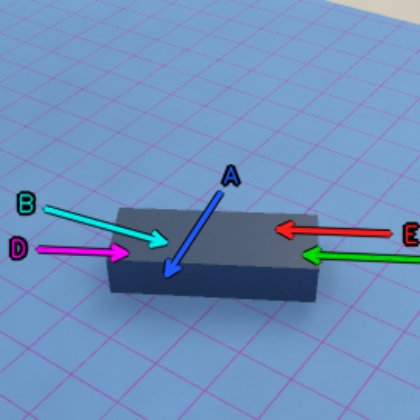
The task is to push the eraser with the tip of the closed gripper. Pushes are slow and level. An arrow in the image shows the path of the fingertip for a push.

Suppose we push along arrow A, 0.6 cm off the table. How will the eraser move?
It slides, and turns counterclockwise by about 30° (seen from above).
